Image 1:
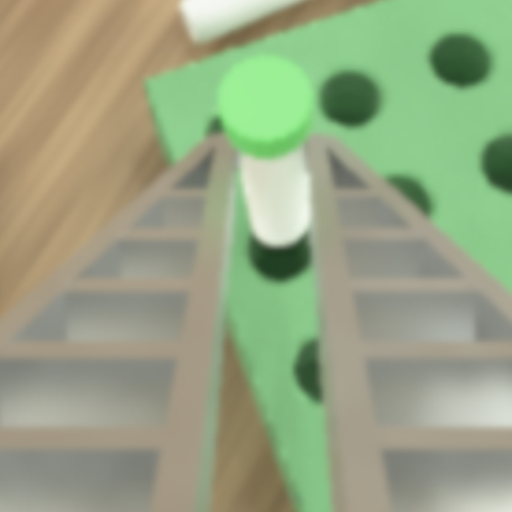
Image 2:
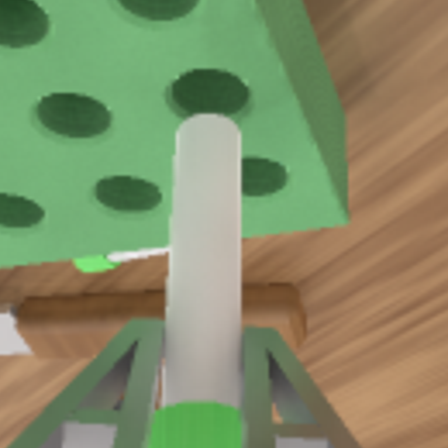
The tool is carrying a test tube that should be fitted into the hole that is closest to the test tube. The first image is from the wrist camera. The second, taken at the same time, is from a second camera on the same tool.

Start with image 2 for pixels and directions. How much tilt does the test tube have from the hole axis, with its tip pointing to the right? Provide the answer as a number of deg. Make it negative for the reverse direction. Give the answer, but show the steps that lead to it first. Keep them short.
Tip at [208, 131]
30 mm back along its center line: [203, 322]
If it were straight, that would be at [192, 322]
The difference has a component of 10.6 px to the right
At about 7.89 px/mm, that's 10.6 / 7.89 = 1.3 mm
Its tail end leans asin(1.3 / 30) = 2° that way, so its tip points to the left
=> -2

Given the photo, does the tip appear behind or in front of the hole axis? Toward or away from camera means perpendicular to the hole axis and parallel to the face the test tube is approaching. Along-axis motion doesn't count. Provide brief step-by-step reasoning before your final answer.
Image 2: tip at [208, 131], hole at [209, 98]
Image 1: tip at [279, 219], hole at [280, 247]
Let g be the gap along the axis, d the offset away from image 2's camera, and s the offset to the right in image 2
s ≈ 0.3 mm
In image 2 it looks 4.9 mm out along the axis: 0.78 g + 0.62 d = 4.9
In image 1 it looks 4.7 mm out along the axis: 0.3 g + 0.96 d - 0.02 s = 4.7
Solving: g = 3.2 mm, d = 3.9 mm
=> behind
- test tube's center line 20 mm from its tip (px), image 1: [274, 178]
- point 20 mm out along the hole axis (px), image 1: [281, 208]
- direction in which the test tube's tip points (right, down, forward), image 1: [0.04, 0.40, 0.92]
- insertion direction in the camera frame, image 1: [0.00, 0.40, 0.92]
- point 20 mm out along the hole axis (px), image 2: [199, 216]
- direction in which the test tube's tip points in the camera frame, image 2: [0.00, -0.72, 0.69]
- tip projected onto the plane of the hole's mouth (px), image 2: [210, 115]
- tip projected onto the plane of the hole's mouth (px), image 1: [279, 225]
